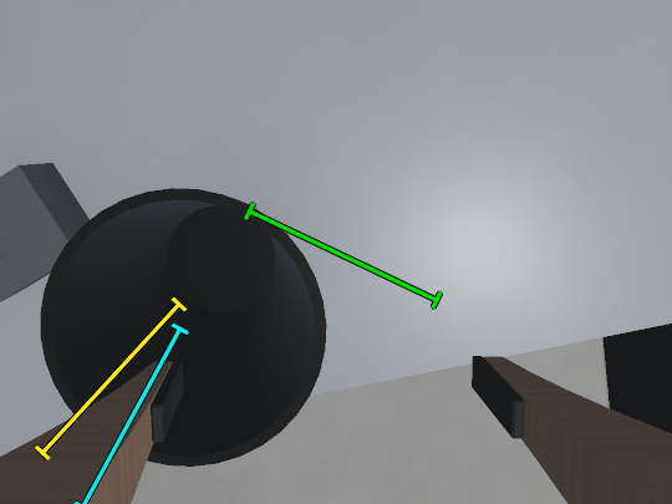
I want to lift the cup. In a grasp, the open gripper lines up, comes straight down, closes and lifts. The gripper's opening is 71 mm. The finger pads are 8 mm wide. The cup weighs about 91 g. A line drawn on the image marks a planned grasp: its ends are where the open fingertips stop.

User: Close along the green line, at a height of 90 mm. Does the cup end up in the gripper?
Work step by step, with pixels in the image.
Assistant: Open fingertips: (249, 211) and (436, 300)
Way in: a finger hits the cup at (244, 218).
Answer: No
